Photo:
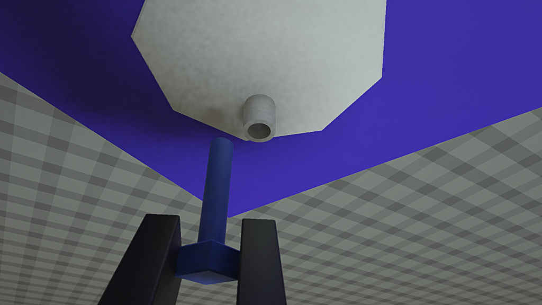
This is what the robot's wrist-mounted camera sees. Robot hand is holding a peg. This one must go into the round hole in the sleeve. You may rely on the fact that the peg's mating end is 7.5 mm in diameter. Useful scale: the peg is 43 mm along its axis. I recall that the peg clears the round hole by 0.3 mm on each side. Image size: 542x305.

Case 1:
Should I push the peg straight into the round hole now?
Not yet. Tilt the peg's back end 7° toward the viewer, pivoting on its tip. Shift the peg 12.1 mm to the right and 2.1 mm away from the viewer. Then guide it straight in.
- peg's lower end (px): [222, 141]
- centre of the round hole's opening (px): [259, 131]
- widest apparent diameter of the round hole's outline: 23 px
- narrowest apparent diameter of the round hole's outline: 16 px
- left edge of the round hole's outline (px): [247, 130]
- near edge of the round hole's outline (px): [260, 123]
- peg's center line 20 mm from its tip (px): [216, 197]
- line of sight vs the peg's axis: 56°
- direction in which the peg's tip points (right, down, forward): [0.02, -0.84, 0.53]
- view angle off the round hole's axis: 47°

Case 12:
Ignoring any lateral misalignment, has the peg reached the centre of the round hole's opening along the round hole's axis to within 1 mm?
no
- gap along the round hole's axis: 7.6 mm
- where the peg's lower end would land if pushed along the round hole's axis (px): [224, 124]
